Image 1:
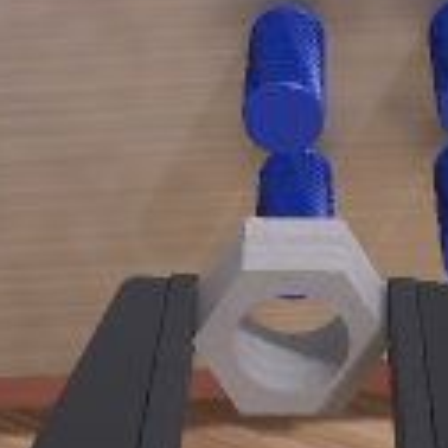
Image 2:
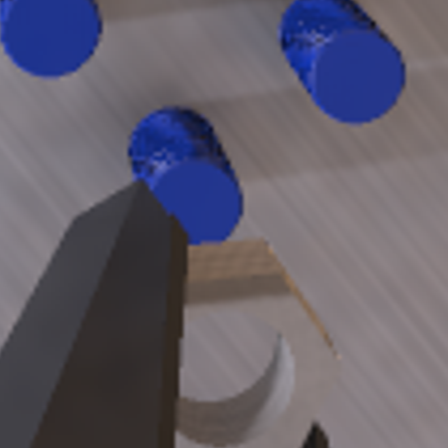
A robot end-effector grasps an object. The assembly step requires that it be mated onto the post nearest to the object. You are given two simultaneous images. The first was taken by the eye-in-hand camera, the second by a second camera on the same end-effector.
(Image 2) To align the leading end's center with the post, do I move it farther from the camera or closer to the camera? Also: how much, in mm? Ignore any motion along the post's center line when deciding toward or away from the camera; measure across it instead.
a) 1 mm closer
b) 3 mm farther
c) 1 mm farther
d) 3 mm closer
c
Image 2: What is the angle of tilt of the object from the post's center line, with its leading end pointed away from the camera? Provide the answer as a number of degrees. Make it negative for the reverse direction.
0
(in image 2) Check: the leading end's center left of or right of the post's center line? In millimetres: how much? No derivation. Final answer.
left, 2 mm
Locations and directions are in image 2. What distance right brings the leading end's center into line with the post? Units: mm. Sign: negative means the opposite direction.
2
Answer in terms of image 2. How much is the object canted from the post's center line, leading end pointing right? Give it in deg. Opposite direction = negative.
0
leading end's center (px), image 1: [293, 286]
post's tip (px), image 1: [283, 119]
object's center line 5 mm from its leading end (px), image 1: [291, 328]
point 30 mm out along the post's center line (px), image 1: [274, 326]
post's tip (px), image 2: [194, 207]
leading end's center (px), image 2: [211, 336]
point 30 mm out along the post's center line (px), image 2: [248, 357]
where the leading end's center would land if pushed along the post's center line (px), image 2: [168, 204]
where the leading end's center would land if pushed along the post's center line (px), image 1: [298, 105]
